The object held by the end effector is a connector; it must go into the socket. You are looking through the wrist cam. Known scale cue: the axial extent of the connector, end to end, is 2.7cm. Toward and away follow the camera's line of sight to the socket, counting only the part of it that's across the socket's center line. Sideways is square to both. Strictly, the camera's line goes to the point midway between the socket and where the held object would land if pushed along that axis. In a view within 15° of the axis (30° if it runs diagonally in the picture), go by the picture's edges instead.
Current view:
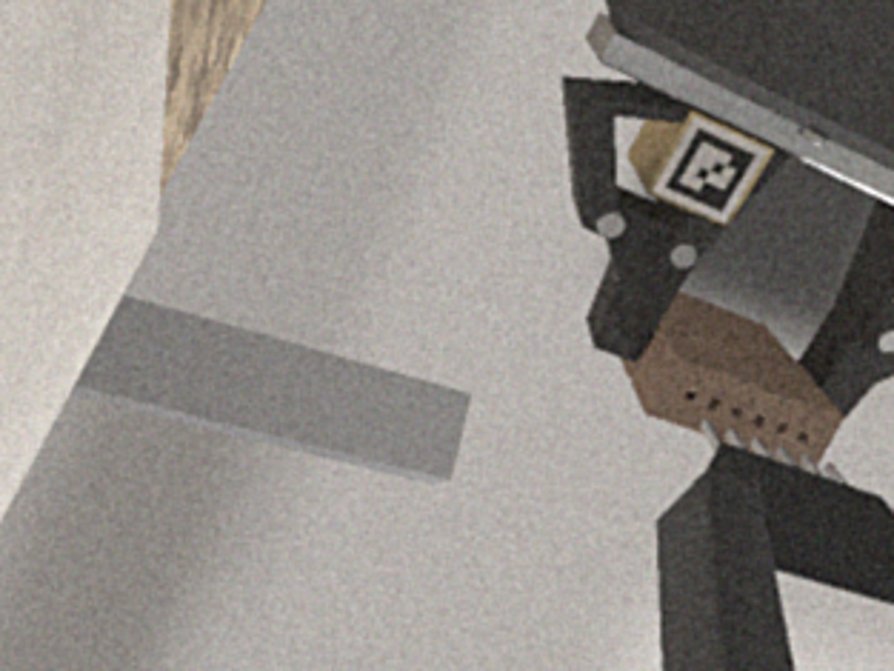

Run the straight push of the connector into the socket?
Not yet. Move the connector 0.002 m to the far side. Then slide it straight in.
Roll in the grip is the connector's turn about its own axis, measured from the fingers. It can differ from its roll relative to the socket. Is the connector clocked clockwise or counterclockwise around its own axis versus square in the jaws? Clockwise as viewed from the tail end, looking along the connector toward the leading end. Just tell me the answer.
Clockwise
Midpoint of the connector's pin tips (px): x=768, y=446
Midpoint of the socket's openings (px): x=748, y=417
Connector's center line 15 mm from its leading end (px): x=811, y=510
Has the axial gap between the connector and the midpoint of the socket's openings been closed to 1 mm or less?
No
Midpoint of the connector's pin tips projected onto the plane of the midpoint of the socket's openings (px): x=744, y=408
